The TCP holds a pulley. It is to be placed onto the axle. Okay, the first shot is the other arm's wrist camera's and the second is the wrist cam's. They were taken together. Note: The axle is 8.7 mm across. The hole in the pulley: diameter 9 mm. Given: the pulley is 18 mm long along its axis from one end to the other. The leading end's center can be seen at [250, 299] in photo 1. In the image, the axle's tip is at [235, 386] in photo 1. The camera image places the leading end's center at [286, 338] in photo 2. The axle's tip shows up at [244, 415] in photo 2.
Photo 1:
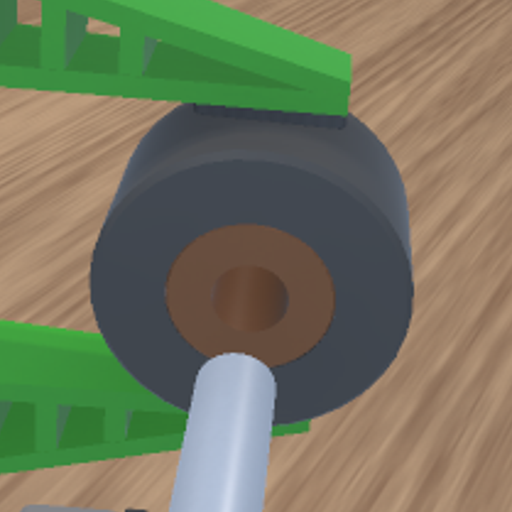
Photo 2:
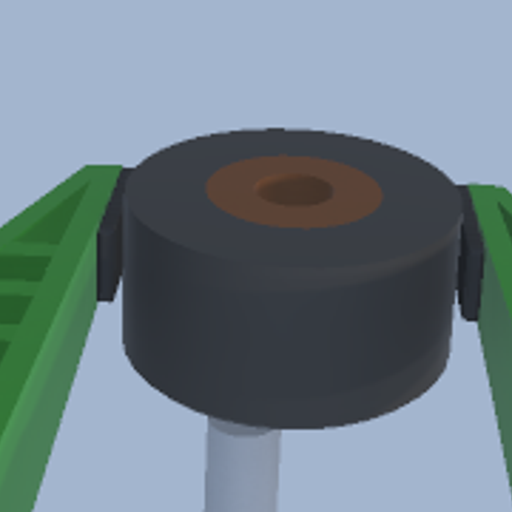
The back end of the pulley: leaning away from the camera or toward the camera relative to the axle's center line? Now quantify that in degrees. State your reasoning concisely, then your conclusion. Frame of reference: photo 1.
Leading end at [250, 299]
10 mm back along its center line: [257, 252]
If it were straight, that would be at [257, 252]
The difference has a component of 0.0 px toward the camera
At about 6.99 px/mm, that's 0.0 / 6.99 = 0.0 mm
Its back end leans asin(0.0 / 10) = 0° that way
Final answer: 0°
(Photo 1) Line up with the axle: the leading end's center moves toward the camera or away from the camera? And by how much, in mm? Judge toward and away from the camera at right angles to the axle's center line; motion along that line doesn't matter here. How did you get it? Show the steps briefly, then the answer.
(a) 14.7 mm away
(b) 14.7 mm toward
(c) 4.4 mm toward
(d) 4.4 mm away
Photo 1: leading end at [250, 299], axle at [235, 386]
Photo 2: leading end at [286, 338], axle at [244, 415]
Let g be the gap along the axis, d the offset away from photo 1's camera, and s the offset to the right in photo 1
s ≈ 0.0 mm
In photo 1 it looks 9.7 mm out along the axis: 0.62 g - 0.78 d = 9.7
In photo 2 it looks 8.5 mm out along the axis: 0.84 g - 0.01 d + 0.55 s = 8.5
Solving: g = 10.1 mm, d = -4.4 mm
Final answer: d
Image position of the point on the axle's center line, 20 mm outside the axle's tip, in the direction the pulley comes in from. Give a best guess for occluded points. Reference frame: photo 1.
[252, 282]
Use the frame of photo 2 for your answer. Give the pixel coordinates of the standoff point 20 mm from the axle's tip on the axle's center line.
[251, 258]
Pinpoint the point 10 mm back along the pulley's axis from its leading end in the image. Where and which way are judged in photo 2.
[290, 259]
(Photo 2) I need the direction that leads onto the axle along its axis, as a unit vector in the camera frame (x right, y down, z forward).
[-0.05, 0.97, 0.24]
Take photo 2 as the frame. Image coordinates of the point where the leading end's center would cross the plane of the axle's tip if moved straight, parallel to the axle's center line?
[282, 415]
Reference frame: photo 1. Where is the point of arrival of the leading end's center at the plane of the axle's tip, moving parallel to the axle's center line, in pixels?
[241, 353]
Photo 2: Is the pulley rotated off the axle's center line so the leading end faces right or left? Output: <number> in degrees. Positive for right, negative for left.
0
